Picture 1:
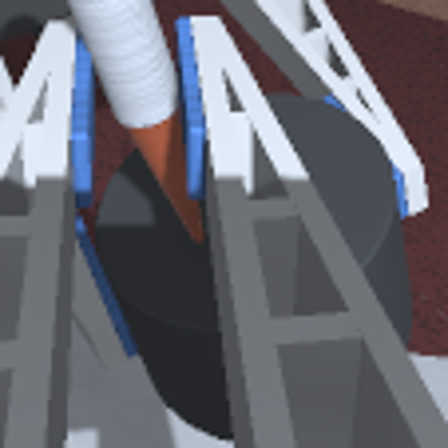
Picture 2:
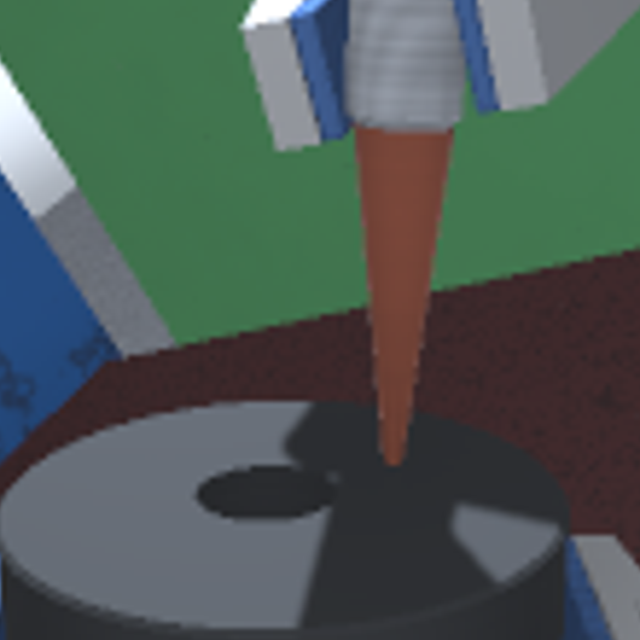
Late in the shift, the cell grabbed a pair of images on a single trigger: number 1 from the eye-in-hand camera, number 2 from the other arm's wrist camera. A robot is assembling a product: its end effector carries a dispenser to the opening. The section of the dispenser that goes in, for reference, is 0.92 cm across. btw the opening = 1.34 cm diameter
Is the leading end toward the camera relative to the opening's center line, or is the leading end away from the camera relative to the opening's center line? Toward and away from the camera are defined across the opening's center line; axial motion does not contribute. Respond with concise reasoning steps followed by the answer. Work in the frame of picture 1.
Picture 1: leading end at x=199, y=238, opening at x=254, y=194
Picture 2: leading end at x=392, y=461, opening at x=267, y=492
Let g be the gap along the axis, d the offset away from picture 1's camera, and s the offset to the right in picture 1
s ≈ -11.2 mm
In picture 1 it looks -4.3 mm out along the axis: 0.69 g + 0.73 d + 0.03 s = -4.3
In picture 2 it looks 2.6 mm out along the axis: 0.92 g - 0.39 d + 0.08 s = 2.6
Solving: g = 1.1 mm, d = -6.4 mm
Final answer: toward

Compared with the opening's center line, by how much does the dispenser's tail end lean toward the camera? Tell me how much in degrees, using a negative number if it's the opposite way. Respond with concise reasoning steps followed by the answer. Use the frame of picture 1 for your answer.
If it were straight, the dispenser would be seen about 42° from end-on
It's seen about 40° from end-on
Its tail end leans 42 - 40 = 2° toward the camera, so its leading end points away from the camera
Final answer: 2

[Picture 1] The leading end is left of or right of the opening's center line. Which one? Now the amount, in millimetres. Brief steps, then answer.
Leading end at x=199, y=238, opening at x=254, y=194
Gap along the axis ≈ 1.1 mm
Pushed straight in, it lands at x=200, y=242
Its miss has a component of 65.7 px left
Scale that way ≈ 5.88 px/mm
Offset = 65.7 / 5.88 = 11.2 mm
Final answer: left, 11.2 mm

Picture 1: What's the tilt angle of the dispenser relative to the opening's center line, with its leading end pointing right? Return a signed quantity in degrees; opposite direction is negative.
1

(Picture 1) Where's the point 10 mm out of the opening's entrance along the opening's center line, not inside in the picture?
x=244, y=154

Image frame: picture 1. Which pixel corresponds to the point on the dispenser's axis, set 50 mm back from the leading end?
x=114, y=12

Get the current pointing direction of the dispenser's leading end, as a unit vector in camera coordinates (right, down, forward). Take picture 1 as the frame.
[0.17, 0.75, 0.64]

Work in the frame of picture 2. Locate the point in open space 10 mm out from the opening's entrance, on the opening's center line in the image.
x=263, y=392

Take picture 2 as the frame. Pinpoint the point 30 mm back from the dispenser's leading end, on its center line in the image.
x=403, y=147

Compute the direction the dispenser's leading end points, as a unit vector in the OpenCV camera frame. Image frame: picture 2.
[-0.05, 0.92, 0.38]

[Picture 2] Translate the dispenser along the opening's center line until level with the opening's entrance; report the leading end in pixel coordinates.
x=392, y=471
